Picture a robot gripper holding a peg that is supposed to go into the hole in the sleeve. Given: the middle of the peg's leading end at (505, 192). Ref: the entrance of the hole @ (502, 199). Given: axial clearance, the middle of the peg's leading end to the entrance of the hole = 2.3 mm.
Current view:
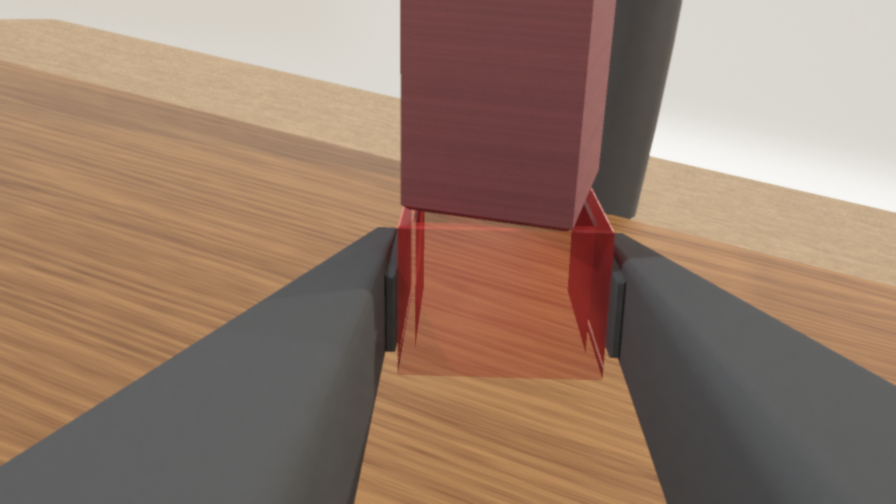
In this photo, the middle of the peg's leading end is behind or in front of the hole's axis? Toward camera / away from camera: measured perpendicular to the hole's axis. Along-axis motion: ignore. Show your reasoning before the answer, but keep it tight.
Tip at (505, 192), hole at (502, 199)
Gap along the axis ≈ 2.3 mm
Pushed straight in, it lands at (504, 203)
Its miss has a component of 3.9 px toward the viewer
Scale that way ≈ 1.38 px/mm
Offset = 3.9 / 1.38 = 2.8 mm
=> in front

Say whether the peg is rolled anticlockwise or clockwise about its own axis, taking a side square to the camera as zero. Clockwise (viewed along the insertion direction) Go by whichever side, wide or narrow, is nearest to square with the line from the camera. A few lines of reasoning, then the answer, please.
Across its tip, its midline runs from (433, 182) to (579, 201)
Square to the camera, that would run from (430, 188) to (580, 195)
So it's rolled about 13° clockwise
=> clockwise

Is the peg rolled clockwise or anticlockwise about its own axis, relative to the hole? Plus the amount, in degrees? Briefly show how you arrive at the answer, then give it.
Across its tip, its midline runs from (433, 182) to (579, 201)
Matched to the hole, that would run from (430, 189) to (580, 194)
So it's rolled about 15° clockwise
=> clockwise, 15°

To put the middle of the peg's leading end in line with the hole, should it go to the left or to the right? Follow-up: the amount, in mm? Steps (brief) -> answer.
Tip at (505, 192), hole at (502, 199)
Gap along the axis ≈ 2.3 mm
Pushed straight in, it lands at (504, 203)
Its miss has a component of 2.5 px to the right
Scale that way ≈ 5.13 px/mm
Offset = 2.5 / 5.13 = 0.5 mm
=> left, 0.5 mm

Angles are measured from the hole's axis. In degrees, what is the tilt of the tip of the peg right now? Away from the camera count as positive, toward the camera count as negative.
+7°

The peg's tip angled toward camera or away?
away

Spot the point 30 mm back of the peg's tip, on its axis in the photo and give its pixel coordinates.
(513, 35)

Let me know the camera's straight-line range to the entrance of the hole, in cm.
16.8 cm

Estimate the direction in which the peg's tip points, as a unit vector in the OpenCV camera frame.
[-0.02, 0.90, 0.43]

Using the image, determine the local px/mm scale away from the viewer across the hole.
1.4
